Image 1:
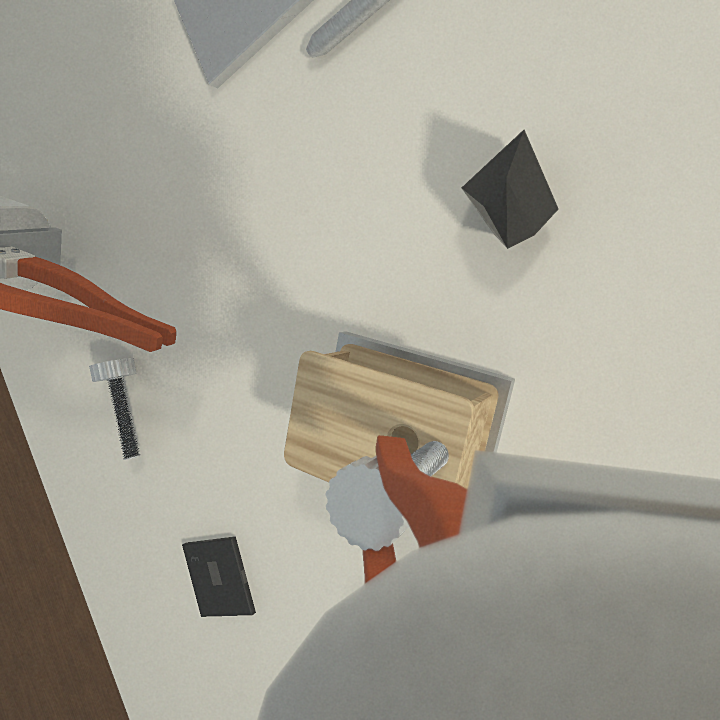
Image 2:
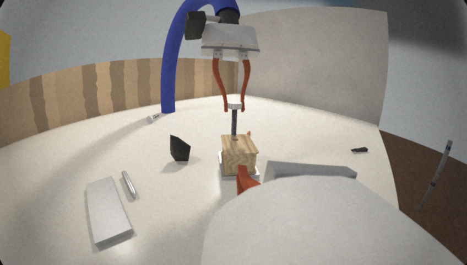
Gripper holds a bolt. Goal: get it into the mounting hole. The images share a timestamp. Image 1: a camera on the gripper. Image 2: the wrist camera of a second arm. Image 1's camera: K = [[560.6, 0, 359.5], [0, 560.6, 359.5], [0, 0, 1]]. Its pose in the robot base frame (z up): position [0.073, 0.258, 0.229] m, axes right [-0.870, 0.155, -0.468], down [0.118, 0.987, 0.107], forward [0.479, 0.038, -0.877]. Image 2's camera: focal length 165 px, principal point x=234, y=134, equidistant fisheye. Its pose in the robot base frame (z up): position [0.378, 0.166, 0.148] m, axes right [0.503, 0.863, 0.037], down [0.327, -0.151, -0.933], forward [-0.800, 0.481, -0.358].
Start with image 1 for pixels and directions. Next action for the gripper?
Shift the bolt 1.37 cm left and 0.22 cm up in the image. Then push it straight in.

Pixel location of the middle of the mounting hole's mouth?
x=403, y=442

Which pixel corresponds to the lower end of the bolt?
x=436, y=453

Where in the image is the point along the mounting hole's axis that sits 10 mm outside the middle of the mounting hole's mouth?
x=391, y=448

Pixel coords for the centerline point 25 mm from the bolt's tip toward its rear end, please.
x=409, y=473

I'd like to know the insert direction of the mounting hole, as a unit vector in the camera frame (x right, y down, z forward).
[0.47, -0.11, 0.88]

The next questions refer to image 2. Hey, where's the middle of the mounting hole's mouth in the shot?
x=235, y=139

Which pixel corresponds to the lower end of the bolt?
x=233, y=135

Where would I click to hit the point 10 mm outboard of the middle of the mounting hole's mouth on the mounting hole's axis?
x=235, y=133

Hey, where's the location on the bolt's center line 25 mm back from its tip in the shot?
x=234, y=121

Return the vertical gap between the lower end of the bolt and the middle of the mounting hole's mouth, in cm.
0.18

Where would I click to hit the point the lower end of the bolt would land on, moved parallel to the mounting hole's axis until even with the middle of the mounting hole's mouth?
x=233, y=136

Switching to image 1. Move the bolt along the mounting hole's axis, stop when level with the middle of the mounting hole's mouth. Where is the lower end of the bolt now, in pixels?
x=438, y=452

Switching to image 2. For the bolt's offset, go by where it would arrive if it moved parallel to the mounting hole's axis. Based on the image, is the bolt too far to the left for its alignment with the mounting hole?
Yes

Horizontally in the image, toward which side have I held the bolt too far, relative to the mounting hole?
The left.
